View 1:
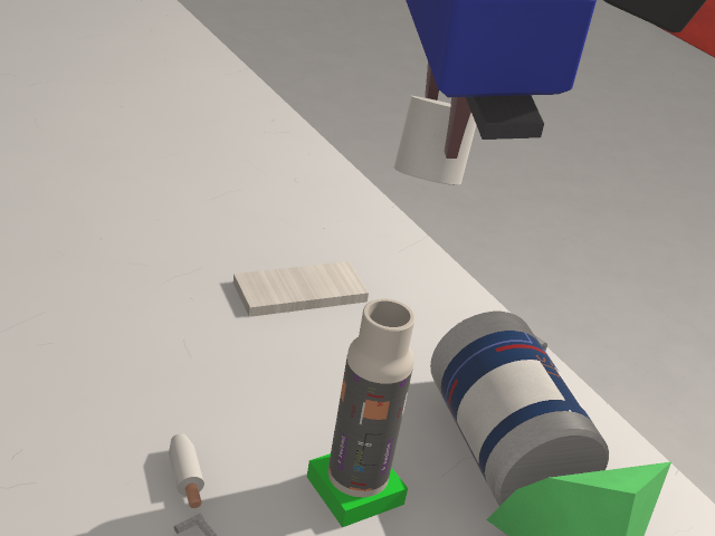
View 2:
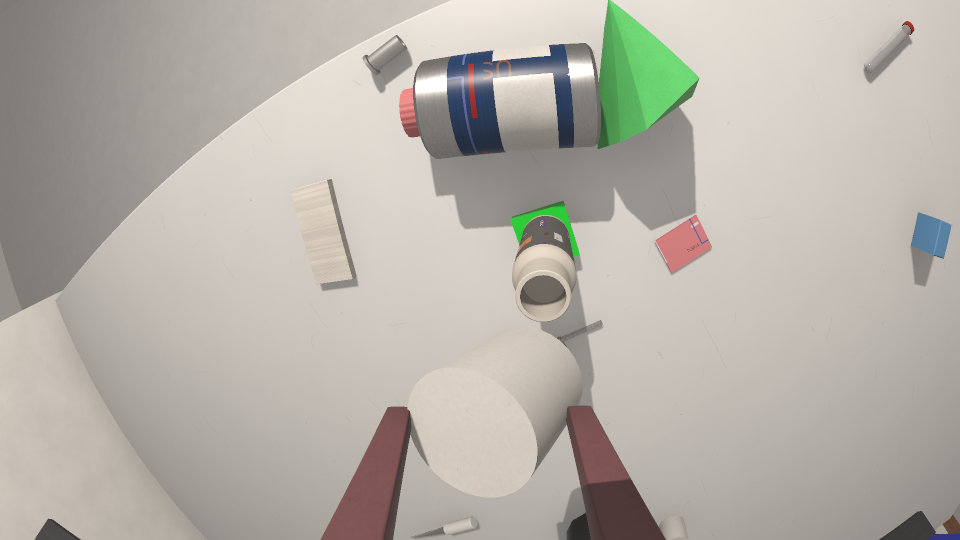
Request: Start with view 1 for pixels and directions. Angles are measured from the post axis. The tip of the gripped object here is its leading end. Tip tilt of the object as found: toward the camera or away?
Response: As found, the tip is tilted 21.5° toward the camera.
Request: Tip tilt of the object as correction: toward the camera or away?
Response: As correction, the tip should be tilted 21.5° away from the camera.
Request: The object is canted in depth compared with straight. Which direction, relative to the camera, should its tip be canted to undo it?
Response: Away from the camera
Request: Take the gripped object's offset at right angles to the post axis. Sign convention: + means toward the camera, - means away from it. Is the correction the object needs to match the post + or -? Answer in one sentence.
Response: The correction is +.
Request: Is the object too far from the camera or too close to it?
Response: Too far from the camera, by 3.9 mm.
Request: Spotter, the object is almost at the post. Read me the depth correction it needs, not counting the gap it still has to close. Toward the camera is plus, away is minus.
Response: +3.9 mm
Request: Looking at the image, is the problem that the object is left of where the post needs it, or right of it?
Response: It's right of it.
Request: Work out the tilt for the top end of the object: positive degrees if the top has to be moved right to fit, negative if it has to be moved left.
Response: -2.9°
